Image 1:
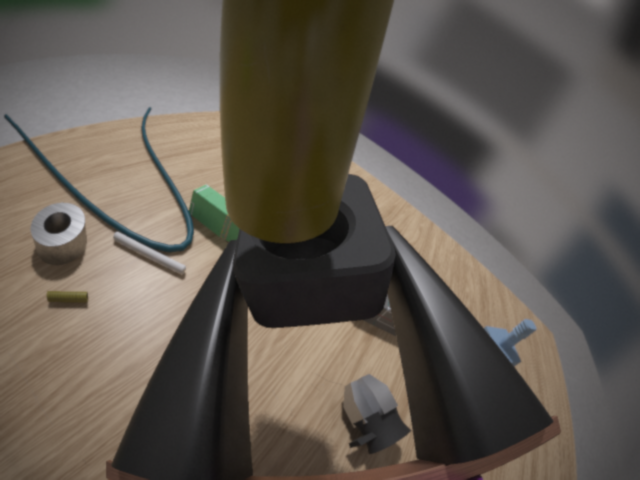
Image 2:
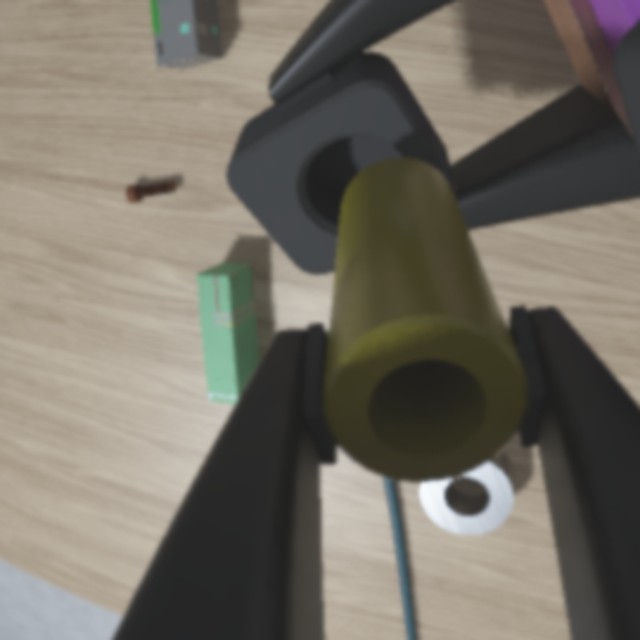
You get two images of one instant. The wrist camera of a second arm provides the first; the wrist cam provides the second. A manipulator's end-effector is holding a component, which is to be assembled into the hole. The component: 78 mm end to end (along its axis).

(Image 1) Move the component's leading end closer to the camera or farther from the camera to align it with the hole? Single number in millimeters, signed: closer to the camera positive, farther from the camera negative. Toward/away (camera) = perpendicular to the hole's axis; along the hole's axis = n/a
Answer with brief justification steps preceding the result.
Image 1: tip at (282, 199), hole at (302, 221)
Image 2: tip at (399, 213), hole at (358, 188)
Let g be the gap along the axis, d the offset away from image 1's camera, and s the offset to the right in image 1
s ≈ -4.5 mm
In image 1 it looks 5.7 mm out along the axis: 0.79 g + 0.61 d + 0.02 s = 5.7
In image 2 it looks 9.7 mm across the axis (right is positive): -0.8 d - 0.6 s = 9.7
Solving: g = 14.1 mm, d = -8.8 mm
Answer: -8.8

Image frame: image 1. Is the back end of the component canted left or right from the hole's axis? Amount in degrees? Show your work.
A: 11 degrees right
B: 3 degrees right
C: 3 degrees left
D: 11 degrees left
Tip at (282, 199)
30 mm back along its center line: (296, 74)
If it were straight, that would be at (264, 72)
The difference has a component of 30.7 px right
At about 5.45 px/mm, that's 30.7 / 5.45 = 5.6 mm
Its back end leans asin(5.6 / 30) = 11° that way, so its tip points left
Answer: A

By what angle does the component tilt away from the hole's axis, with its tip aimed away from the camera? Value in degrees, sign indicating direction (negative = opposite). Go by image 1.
8

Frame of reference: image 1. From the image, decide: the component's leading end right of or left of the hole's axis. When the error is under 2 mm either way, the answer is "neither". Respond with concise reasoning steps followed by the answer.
Tip at (282, 199), hole at (302, 221)
Gap along the axis ≈ 14.1 mm
Pushed straight in, it lands at (289, 243)
Its miss has a component of 16.0 px left
Scale that way ≈ 3.54 px/mm
Offset = 16.0 / 3.54 = 4.5 mm
Answer: Left

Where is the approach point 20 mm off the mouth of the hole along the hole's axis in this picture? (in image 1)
(295, 159)

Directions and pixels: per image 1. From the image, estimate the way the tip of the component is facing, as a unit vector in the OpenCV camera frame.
[-0.16, 0.66, 0.73]

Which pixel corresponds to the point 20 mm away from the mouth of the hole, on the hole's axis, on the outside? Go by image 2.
(357, 232)

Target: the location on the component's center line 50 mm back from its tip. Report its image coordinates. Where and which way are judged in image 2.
(413, 311)

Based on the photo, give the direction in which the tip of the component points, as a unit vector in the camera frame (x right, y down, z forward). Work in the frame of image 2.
[-0.12, -0.49, 0.86]

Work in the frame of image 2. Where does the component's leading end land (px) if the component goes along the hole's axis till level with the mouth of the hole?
(396, 183)

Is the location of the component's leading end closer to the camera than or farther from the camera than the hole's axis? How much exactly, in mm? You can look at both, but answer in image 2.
Closer, 1.1 mm

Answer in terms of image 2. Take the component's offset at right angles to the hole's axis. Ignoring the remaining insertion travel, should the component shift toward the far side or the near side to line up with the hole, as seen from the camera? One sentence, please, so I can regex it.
It should shift toward the far side.
